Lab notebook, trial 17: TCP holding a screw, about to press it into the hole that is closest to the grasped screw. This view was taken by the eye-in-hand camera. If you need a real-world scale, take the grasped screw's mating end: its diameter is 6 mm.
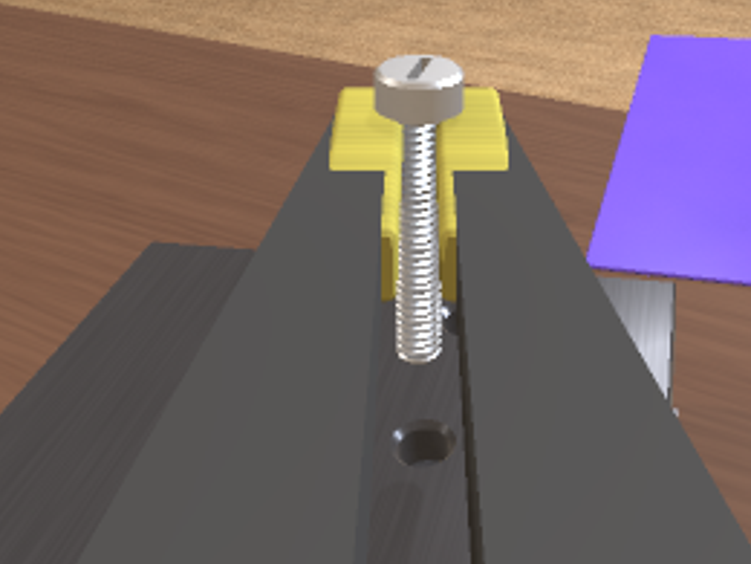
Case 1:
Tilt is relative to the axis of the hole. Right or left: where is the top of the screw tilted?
right
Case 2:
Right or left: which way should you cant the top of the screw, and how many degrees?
Left, 4 degrees
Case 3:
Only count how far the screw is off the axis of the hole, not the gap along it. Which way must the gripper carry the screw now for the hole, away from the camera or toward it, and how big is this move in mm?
Toward the camera, 3 mm.
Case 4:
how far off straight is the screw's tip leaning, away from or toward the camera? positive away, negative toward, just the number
-2°
